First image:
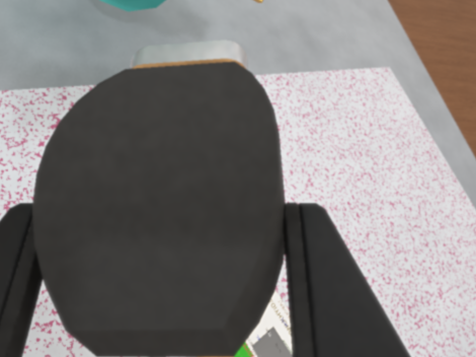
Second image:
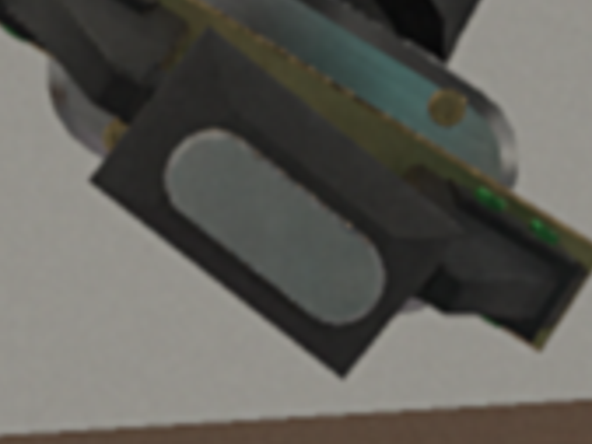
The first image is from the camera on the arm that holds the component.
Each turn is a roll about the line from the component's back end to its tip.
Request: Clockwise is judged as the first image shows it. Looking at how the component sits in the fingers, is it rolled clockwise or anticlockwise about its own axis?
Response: anticlockwise
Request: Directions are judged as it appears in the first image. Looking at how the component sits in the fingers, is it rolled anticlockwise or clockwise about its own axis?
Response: anticlockwise
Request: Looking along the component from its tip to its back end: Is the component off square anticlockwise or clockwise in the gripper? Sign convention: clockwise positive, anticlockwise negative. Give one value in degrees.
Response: 7
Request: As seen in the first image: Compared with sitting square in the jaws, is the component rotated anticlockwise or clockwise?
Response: anticlockwise
